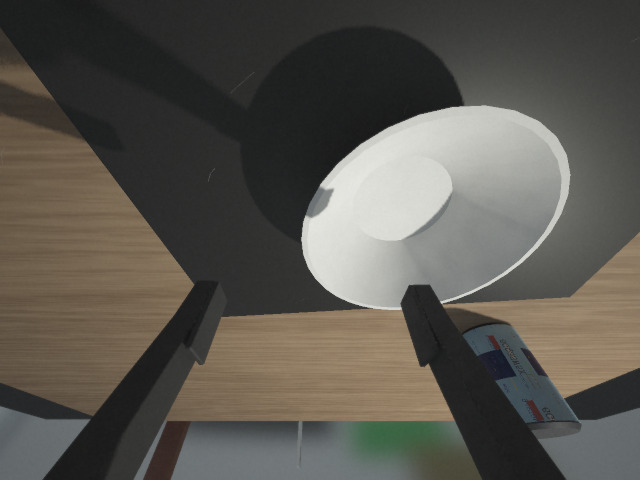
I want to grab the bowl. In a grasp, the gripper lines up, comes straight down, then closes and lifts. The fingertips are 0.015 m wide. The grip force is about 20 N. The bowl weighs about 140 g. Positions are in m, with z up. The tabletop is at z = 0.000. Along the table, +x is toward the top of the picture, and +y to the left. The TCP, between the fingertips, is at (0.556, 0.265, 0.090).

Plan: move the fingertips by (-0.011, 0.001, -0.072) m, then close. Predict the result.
It swings in the fingers, since they grip too far from its center of mass.
